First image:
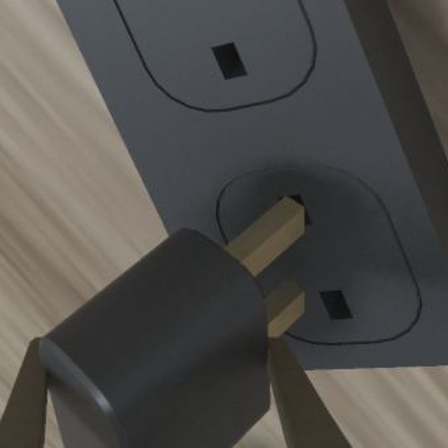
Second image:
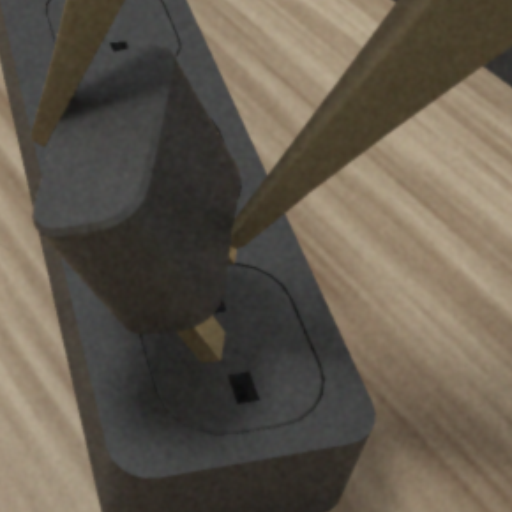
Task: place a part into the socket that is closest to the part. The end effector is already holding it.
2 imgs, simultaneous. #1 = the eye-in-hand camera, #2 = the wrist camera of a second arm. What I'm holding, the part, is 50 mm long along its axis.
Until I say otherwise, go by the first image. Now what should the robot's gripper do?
Tilt the part's rear end 26° right and 14° to the near side, pivoting on its tip. Twist it 25° counterclockwise, as seen from its rear end. Move the part 3.3 mm right and 4.9 mm to the far side. Then slide it straight in.
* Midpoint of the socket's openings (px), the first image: [315, 258]
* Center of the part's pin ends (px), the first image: [297, 254]
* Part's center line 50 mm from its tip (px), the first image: [88, 443]
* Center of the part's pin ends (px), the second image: [221, 299]
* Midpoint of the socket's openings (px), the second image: [227, 342]
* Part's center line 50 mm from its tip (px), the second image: [101, 132]
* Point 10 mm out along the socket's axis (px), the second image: [233, 310]
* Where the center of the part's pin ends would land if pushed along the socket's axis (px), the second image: [217, 319]
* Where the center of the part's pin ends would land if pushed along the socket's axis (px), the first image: [303, 233]
